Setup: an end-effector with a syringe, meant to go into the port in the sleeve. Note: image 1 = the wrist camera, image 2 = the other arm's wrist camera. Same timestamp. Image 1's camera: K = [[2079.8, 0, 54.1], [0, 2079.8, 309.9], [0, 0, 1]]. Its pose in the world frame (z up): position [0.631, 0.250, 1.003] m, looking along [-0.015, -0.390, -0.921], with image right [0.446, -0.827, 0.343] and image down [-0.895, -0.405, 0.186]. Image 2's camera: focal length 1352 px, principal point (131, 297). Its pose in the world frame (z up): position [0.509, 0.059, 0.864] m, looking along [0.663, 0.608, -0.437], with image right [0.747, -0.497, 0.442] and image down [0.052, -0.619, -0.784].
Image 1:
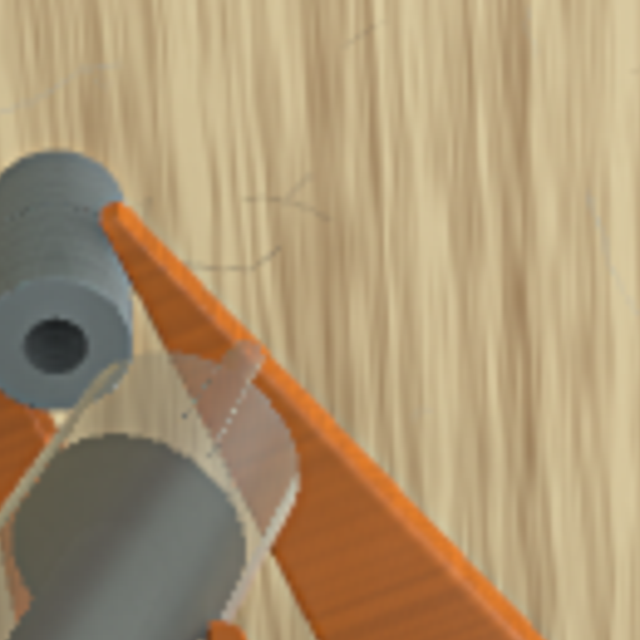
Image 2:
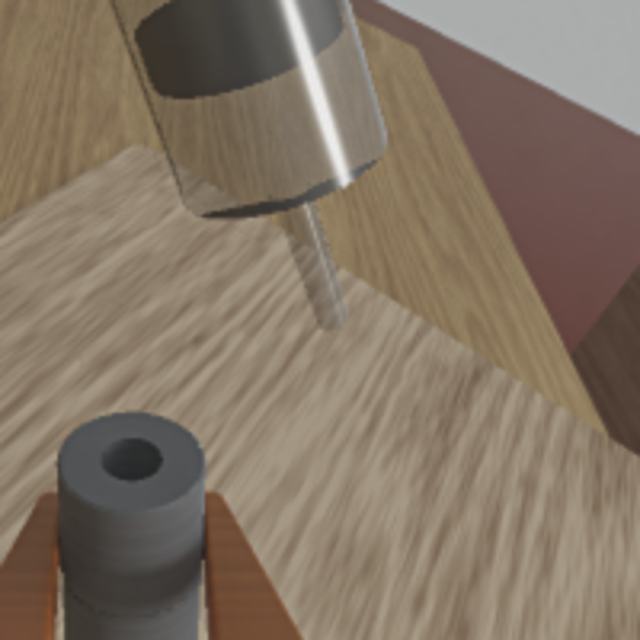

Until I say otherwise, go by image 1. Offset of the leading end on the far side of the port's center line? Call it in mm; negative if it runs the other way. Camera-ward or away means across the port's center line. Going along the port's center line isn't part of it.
-9.9
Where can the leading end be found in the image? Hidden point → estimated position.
(246, 354)
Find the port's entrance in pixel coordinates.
(55, 346)
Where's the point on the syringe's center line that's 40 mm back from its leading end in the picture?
(119, 561)
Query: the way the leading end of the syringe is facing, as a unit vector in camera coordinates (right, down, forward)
[0.37, -0.47, 0.80]
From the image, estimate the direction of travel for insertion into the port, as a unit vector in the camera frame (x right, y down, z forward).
[0.00, -0.50, 0.87]
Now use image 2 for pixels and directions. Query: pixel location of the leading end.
(333, 322)
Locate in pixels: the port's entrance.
(131, 459)
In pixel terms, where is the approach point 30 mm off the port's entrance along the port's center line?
(131, 265)
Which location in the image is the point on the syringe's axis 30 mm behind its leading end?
(258, 91)
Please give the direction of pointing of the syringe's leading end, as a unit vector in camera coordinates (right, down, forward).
[0.34, 0.84, 0.42]
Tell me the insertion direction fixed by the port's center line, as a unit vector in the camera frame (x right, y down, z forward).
[0.00, 0.80, 0.59]
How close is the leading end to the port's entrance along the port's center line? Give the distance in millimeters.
21.0 mm
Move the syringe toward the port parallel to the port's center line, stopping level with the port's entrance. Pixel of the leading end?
(319, 452)
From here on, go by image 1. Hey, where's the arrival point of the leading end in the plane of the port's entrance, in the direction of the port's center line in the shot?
(232, 261)
